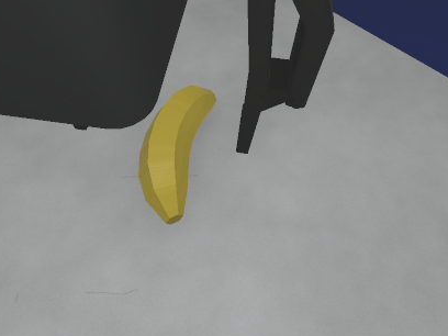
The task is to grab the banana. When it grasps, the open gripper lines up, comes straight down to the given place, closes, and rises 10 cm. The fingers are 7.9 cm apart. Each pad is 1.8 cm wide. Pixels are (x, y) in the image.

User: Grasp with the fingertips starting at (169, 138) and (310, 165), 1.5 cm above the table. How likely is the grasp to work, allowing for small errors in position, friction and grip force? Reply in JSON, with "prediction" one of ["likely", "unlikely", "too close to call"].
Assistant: {"prediction": "unlikely"}
